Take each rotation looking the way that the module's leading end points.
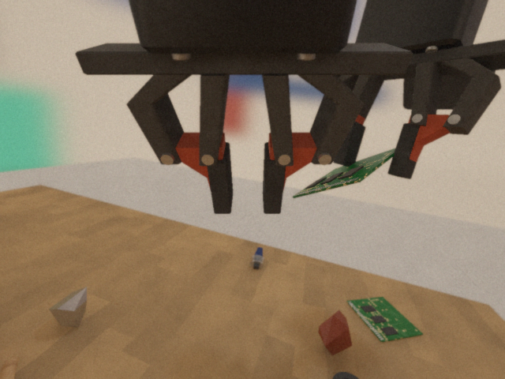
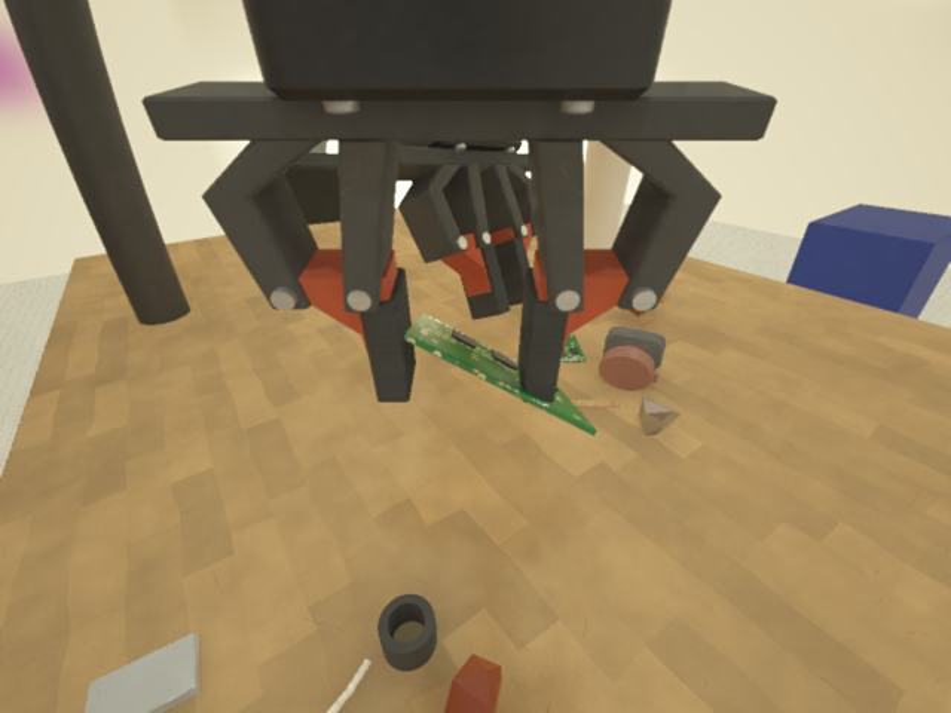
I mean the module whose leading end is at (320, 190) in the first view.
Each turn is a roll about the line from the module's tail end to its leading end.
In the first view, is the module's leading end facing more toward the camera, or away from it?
Toward

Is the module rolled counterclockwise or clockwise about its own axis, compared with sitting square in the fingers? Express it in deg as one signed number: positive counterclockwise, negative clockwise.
-28
